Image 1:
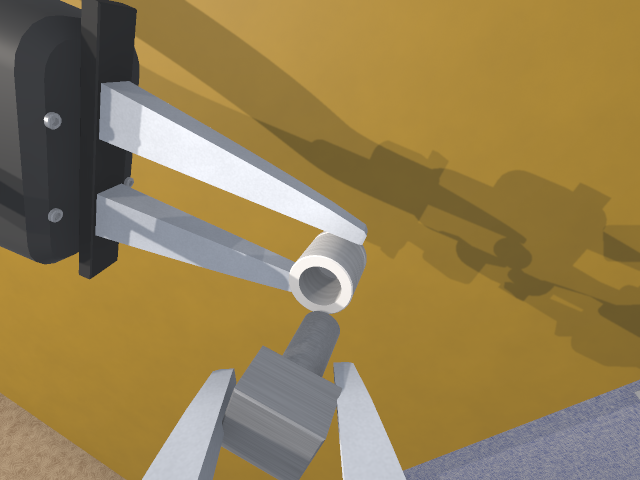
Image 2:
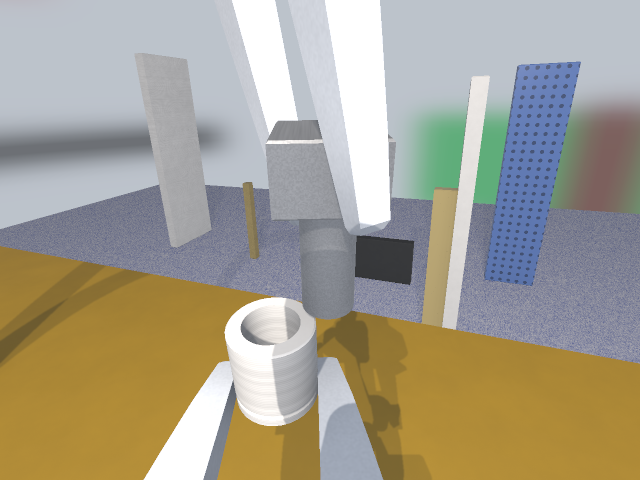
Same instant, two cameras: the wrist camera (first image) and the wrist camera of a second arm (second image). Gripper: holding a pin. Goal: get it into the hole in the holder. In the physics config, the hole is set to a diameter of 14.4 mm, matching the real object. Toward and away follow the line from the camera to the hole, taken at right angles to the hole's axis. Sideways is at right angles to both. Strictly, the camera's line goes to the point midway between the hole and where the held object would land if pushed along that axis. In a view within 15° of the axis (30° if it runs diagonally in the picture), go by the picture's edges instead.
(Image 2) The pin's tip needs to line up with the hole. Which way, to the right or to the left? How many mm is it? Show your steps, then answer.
Tip at x=327, y=302, hole at x=270, y=323
Gap along the axis ≈ 1.0 mm
Pushed straight in, it lands at x=328, y=305
Its miss has a component of 58.1 px to the right
Scale that way ≈ 4.03 px/mm
Offset = 58.1 / 4.03 = 14.4 mm
Answer: 14.4 mm left
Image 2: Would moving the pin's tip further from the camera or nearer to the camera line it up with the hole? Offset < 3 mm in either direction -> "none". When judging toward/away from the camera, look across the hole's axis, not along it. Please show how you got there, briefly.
Image 2: tip at x=327, y=302, hole at x=270, y=323
Image 1: tip at x=321, y=327, hole at x=319, y=286
Let g be the gap along the axis, d the offset away from image 2's camera, and s the offset to the right in image 2
s ≈ 14.4 mm
In image 2 it looks 3.2 mm out along the axis: 0.76 g + 0.64 d - 0.07 s = 3.2
In image 1 it looks 7.5 mm across the axis (right is positive): 0.99 d + 0.15 s = 7.5
Solving: g = 1.0 mm, d = 5.4 mm
Answer: Nearer
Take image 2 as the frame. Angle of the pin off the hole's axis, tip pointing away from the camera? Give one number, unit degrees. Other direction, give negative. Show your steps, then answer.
If it were straight, the pin would be seen about 52° from end-on
It's seen about 53° from end-on
Its tail end leans 53 - 52 = 1° further from the camera, so its tip points nearer to the camera
Answer: -1
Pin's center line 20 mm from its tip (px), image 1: x=300, y=370
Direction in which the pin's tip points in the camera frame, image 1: [0.31, -0.40, 0.86]
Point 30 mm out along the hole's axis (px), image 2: x=257, y=207
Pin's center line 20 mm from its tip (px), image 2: x=327, y=232
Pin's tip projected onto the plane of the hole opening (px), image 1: x=322, y=325
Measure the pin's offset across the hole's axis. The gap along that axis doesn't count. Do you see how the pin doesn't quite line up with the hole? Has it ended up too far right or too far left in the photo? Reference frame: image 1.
It's ended up too far right.
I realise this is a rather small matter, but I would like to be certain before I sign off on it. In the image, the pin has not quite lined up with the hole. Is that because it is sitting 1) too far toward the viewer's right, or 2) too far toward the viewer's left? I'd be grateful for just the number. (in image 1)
1
